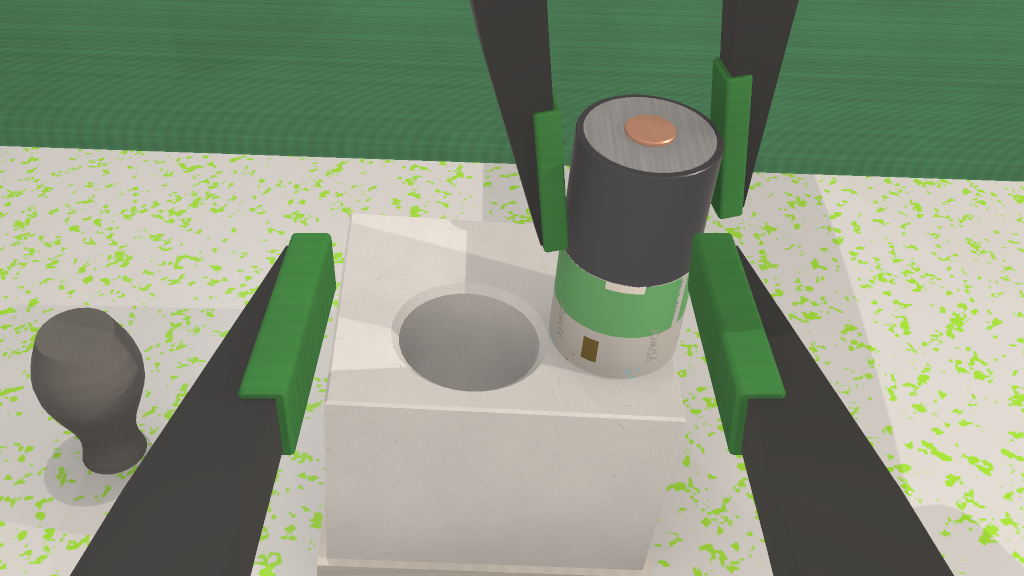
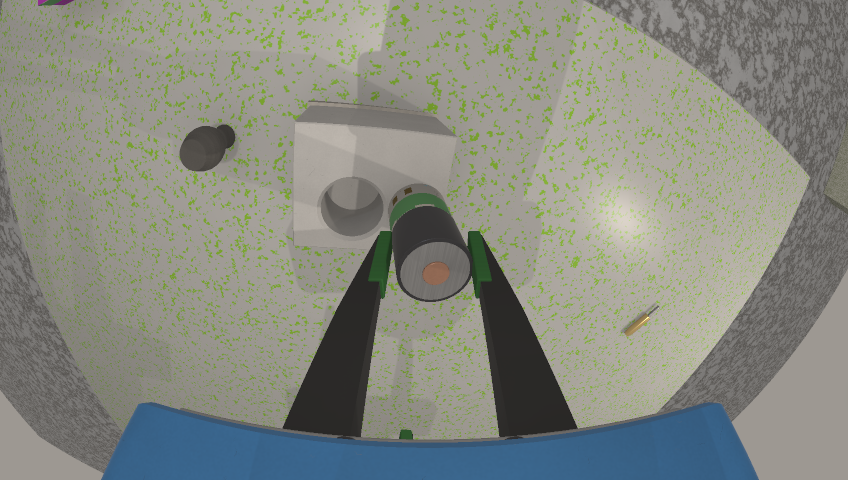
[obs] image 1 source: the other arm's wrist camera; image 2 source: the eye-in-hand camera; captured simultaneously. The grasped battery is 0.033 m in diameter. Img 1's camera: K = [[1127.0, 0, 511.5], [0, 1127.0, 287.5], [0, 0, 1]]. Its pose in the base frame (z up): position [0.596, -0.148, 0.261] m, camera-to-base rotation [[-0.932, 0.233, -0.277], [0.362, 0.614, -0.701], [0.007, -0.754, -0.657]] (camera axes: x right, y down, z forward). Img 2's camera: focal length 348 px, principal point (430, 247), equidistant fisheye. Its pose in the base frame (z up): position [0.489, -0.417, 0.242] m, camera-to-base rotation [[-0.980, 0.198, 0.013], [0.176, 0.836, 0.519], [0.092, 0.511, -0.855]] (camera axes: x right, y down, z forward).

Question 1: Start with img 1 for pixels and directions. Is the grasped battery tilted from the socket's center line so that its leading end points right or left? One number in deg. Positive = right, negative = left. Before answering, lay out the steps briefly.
Leading end at (612, 333)
50 mm back along its center line: (642, 173)
If it were straight, that would be at (647, 173)
The difference has a component of 4.4 px left
At about 4.41 px/mm, that's 4.4 / 4.41 = 1.0 mm
Its rear end leans asin(1.0 / 50) = 1° that way, so its leading end points right
Answer: 1
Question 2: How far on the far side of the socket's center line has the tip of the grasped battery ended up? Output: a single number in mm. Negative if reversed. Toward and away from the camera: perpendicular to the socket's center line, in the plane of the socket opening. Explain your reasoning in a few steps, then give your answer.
Img 1: leading end at (612, 333), socket at (470, 334)
Img 2: leading end at (417, 210), socket at (352, 210)
Let g be the gap along the axis, d the offset away from img 1's camera, and s the offset to the right in img 1
s ≈ 35.7 mm
In img 1 it looks 4.0 mm out along the axis: 0.73 g + 0.68 d - 0.06 s = 4.0
In img 2 it looks -1.4 mm out along the axis: 0.42 g - 0.89 d + 0.16 s = -1.4
Solving: g = 0.7 mm, d = 8.3 mm
Answer: 8.3
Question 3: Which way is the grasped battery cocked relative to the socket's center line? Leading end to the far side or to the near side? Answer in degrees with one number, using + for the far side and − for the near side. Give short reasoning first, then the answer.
Leading end at (612, 333)
50 mm back along its center line: (642, 173)
If it were straight, that would be at (647, 173)
The difference has a component of 0.8 px to the near side
At about 2.49 px/mm, that's 0.8 / 2.49 = 0.3 mm
Its rear end leans asin(0.3 / 50) = 0° that way
Answer: 0
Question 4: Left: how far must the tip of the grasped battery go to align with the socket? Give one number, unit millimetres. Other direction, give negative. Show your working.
Leading end at (612, 333), socket at (470, 334)
Gap along the axis ≈ 0.5 mm
Pushed straight in, it lands at (612, 334)
Its miss has a component of 140.7 px right
Scale that way ≈ 3.94 px/mm
Offset = 140.7 / 3.94 = 35.7 mm
Answer: 35.7
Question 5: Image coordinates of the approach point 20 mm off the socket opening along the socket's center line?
(476, 274)
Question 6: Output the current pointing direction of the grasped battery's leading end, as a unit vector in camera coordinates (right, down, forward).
[-0.08, 0.75, 0.66]
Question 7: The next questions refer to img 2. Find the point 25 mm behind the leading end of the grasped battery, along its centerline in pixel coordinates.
(423, 231)
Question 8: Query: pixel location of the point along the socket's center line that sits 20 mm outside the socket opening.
(351, 226)
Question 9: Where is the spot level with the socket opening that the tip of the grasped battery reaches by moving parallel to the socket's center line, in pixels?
(416, 209)
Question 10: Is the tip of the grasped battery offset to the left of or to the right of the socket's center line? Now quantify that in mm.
right, 36.2 mm
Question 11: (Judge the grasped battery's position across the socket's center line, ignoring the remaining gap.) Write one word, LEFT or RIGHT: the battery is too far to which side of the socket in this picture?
RIGHT
